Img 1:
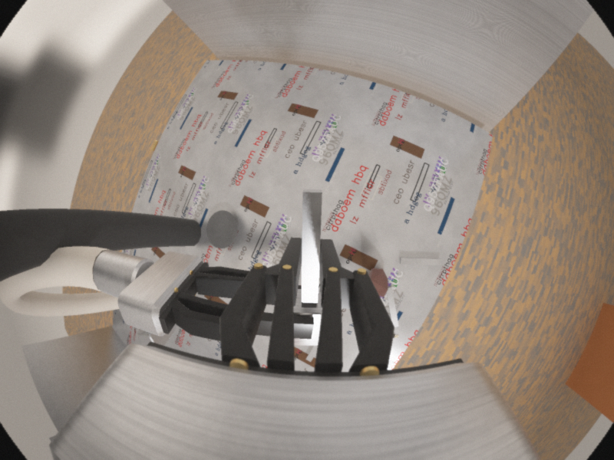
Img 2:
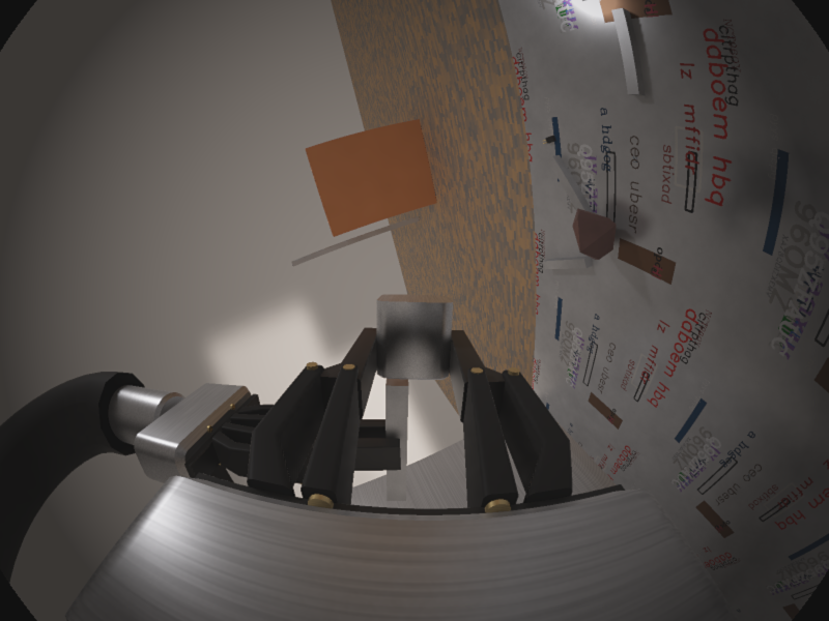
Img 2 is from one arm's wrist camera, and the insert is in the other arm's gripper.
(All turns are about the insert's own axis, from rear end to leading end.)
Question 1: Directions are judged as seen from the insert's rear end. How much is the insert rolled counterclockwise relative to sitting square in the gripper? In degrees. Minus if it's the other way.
0.0
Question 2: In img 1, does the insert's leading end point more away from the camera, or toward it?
away
